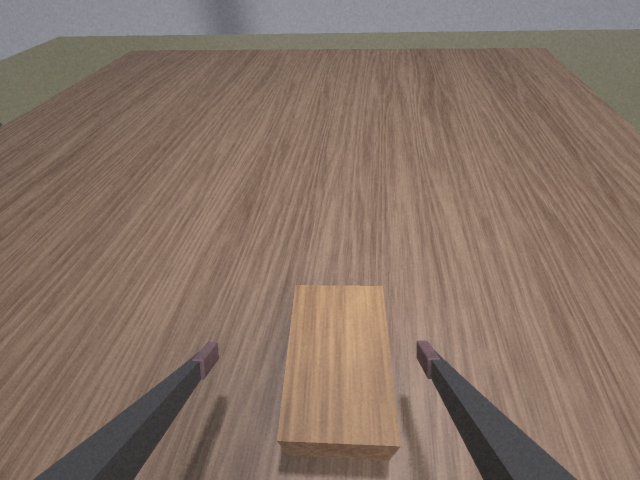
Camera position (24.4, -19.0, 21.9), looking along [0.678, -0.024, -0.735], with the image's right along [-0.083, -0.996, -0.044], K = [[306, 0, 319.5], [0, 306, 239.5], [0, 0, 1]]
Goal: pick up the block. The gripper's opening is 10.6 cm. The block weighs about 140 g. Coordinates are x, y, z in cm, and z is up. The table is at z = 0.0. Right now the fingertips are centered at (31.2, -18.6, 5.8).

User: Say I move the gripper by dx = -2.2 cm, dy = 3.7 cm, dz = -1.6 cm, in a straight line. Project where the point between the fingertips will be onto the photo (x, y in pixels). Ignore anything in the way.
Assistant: (249, 410)

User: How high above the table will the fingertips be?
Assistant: 4.2 cm

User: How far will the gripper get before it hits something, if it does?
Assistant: About 3.0 cm

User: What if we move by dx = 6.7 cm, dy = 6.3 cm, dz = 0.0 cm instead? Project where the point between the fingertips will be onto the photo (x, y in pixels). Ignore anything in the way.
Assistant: (216, 262)

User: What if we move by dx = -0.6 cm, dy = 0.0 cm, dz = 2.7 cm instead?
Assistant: (314, 338)

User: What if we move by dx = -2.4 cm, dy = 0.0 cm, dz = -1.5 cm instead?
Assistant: (321, 407)
